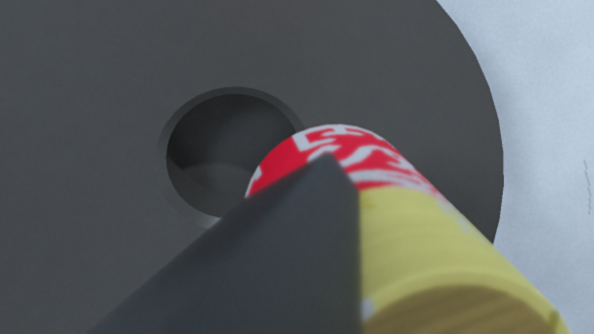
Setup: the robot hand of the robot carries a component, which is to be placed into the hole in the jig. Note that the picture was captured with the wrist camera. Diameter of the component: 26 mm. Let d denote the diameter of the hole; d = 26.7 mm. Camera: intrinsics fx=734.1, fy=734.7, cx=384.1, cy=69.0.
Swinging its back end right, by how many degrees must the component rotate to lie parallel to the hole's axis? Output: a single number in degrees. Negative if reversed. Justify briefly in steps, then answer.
Leading end at [331, 208]
30 mm back along its center line: [383, 304]
If it were straight, that would be at [370, 321]
The difference has a component of 15.2 px right
At about 9.12 px/mm, that's 15.2 / 9.12 = 1.7 mm
Its back end leans asin(1.7 / 30) = 3° that way, so its leading end points left
Answer: -3

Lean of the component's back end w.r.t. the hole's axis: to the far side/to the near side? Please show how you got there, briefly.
Leading end at [331, 208]
30 mm back along its center line: [383, 304]
If it were straight, that would be at [370, 321]
The difference has a component of 13.9 px to the near side
At about 8.02 px/mm, that's 13.9 / 8.02 = 1.7 mm
Its back end leans asin(1.7 / 30) = 3° that way, so its leading end points to the far side
Answer: near side

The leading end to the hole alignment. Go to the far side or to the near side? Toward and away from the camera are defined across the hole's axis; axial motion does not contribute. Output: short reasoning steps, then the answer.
Leading end at [331, 208], hole at [234, 160]
Gap along the axis ≈ 40.8 mm
Pushed straight in, it lands at [302, 125]
Its miss has a component of 21.5 px to the near side
Scale that way ≈ 4.72 px/mm
Offset = 21.5 / 4.72 = 4.6 mm
Answer: far side
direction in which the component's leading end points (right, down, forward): [-0.26, -0.17, 0.95]
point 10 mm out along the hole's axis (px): [235, 179]
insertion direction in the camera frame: [-0.21, -0.23, 0.95]
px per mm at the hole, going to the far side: 4.7
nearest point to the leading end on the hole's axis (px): [240, 258]
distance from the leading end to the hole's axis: 15.1 mm
